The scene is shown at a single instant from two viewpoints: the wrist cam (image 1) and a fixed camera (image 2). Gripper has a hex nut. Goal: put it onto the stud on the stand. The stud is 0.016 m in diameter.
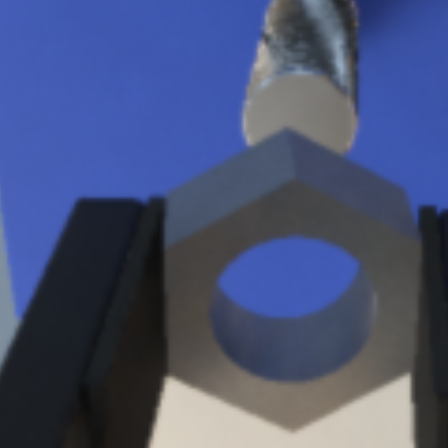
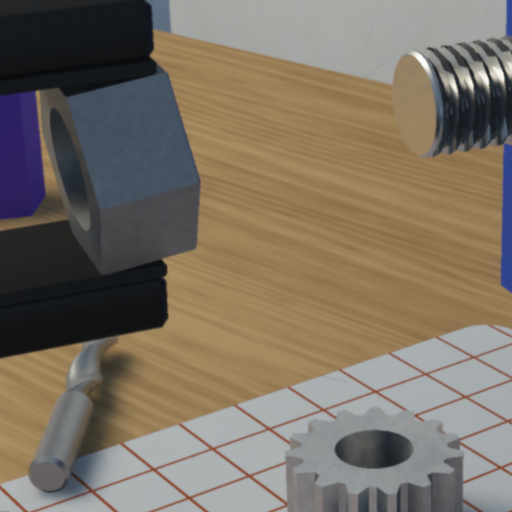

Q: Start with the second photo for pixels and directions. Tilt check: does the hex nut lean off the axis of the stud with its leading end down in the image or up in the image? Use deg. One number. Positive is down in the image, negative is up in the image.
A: -6.0

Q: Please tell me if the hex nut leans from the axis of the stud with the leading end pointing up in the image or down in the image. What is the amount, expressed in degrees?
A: up, 6.0°

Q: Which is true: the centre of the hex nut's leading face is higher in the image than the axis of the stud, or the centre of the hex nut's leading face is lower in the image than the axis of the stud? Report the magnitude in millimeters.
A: 0 mm

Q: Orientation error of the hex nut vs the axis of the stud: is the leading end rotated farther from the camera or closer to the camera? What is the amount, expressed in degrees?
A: closer, 2.5°

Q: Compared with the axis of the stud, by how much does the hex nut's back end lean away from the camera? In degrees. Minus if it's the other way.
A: 2.5

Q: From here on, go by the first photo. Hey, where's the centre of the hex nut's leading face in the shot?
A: [285, 250]

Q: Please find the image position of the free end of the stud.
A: [299, 124]

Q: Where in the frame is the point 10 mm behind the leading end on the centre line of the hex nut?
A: [291, 295]

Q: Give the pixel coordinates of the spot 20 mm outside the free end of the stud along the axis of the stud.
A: [291, 185]

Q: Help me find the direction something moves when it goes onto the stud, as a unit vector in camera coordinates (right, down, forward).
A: [0.02, -0.40, 0.92]

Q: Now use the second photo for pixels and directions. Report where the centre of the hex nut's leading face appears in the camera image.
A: [165, 143]

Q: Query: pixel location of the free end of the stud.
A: [413, 104]

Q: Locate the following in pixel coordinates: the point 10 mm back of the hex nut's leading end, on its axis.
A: [95, 162]

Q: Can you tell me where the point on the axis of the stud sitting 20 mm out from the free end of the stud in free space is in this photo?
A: [283, 124]

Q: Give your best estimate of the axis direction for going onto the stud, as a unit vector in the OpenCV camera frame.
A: [0.92, -0.18, 0.34]

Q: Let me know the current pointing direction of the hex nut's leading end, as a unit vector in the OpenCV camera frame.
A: [0.92, -0.28, 0.29]

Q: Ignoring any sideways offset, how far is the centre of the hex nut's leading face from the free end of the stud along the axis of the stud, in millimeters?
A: 37 mm

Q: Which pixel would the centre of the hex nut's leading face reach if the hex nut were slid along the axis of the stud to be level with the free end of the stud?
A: [413, 106]

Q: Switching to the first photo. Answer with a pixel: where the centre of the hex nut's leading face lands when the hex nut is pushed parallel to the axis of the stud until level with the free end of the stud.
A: [301, 125]
